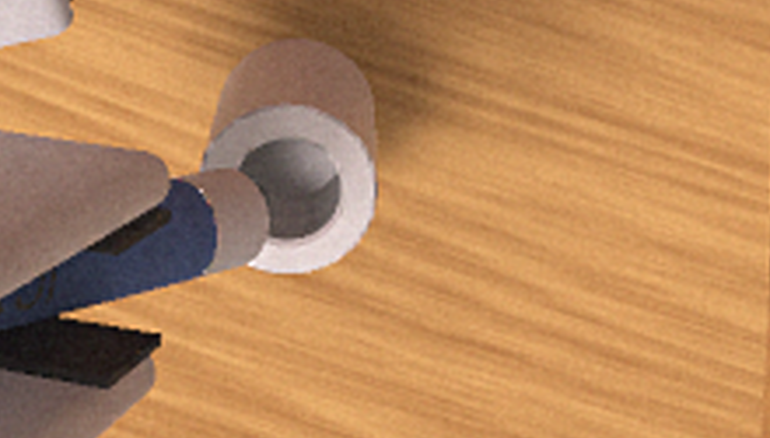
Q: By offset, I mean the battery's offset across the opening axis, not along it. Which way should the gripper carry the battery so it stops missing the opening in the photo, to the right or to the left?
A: It should carry it to the right.

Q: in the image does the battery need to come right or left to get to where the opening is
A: right

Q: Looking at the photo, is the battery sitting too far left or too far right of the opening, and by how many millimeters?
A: Too far left, 5.6 mm

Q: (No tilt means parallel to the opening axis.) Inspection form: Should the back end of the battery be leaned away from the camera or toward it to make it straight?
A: The back end should be leaned 4° away from the camera.

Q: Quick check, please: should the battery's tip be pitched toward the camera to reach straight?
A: Yes

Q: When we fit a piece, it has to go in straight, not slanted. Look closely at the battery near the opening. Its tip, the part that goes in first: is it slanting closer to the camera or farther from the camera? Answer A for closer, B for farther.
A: B

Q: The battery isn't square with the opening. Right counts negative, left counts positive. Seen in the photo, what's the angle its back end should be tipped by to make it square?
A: -34°
